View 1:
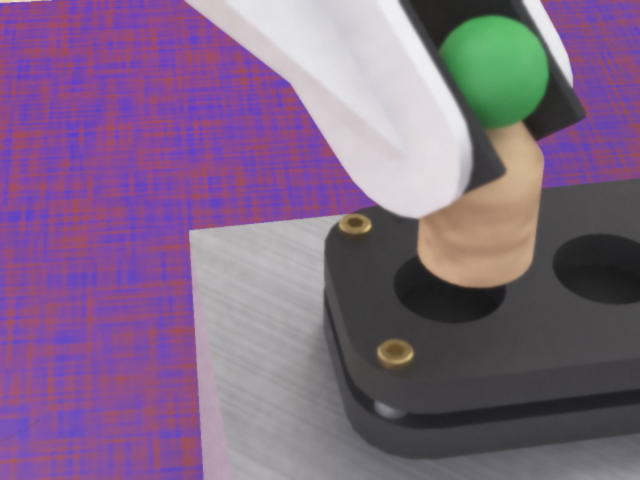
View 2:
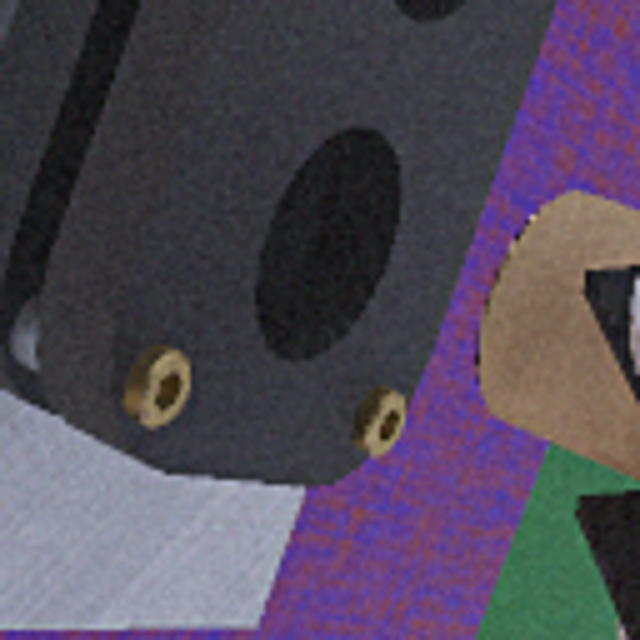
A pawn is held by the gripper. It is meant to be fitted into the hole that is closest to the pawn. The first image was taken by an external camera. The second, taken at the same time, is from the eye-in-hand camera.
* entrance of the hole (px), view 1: [449, 285]
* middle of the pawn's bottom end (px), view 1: [474, 252]
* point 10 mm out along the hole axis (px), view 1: [454, 230]
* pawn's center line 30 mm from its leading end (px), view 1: [492, 62]
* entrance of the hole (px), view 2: [331, 244]
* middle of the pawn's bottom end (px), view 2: [537, 303]
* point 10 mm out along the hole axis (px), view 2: [466, 298]
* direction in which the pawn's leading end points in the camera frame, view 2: [-0.70, -0.24, 0.67]
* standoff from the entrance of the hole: 1.14 cm
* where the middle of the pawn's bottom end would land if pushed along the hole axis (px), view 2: [385, 244]
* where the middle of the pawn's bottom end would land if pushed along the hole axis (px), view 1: [468, 316]
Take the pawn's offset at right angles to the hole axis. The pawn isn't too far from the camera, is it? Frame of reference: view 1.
No, it isn't.
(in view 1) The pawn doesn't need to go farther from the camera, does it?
Yes, it does.
